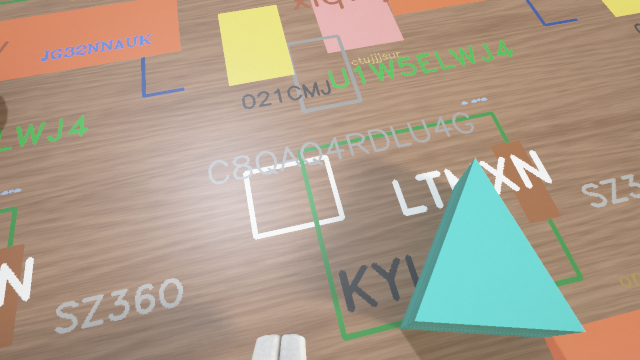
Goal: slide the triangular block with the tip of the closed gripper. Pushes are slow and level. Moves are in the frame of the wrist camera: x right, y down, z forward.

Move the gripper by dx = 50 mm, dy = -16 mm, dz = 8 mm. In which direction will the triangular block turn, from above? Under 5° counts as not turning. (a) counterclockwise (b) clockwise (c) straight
a

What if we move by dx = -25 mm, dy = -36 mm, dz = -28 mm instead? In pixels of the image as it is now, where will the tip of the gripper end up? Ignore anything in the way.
(134, 219)
